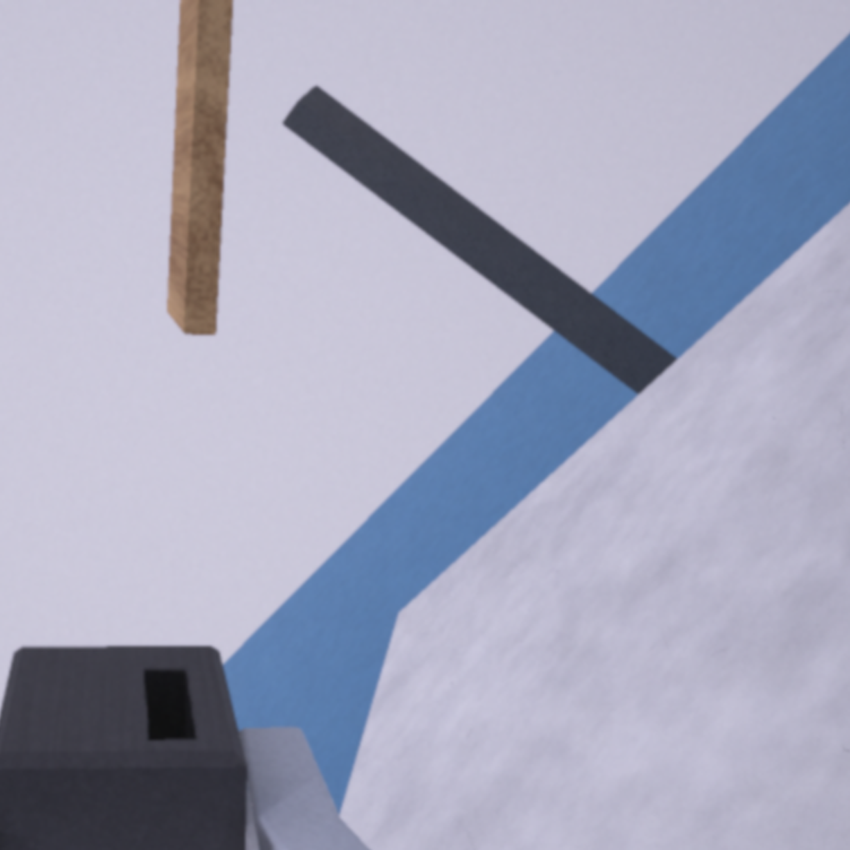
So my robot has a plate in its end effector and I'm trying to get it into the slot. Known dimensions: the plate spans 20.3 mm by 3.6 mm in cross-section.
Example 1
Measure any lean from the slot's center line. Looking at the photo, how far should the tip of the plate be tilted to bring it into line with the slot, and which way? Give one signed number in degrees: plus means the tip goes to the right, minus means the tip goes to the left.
2°
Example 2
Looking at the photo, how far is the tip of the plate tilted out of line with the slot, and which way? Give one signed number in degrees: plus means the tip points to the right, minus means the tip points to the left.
-2°
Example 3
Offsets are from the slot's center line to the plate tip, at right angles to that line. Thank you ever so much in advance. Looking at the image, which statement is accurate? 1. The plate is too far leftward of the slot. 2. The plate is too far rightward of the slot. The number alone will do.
2
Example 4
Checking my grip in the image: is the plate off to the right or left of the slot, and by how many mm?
Right, 2.4 mm
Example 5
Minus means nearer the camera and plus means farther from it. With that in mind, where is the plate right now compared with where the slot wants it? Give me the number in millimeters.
-9.4 mm
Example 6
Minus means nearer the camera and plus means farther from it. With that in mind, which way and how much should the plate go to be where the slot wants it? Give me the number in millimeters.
+9.4 mm
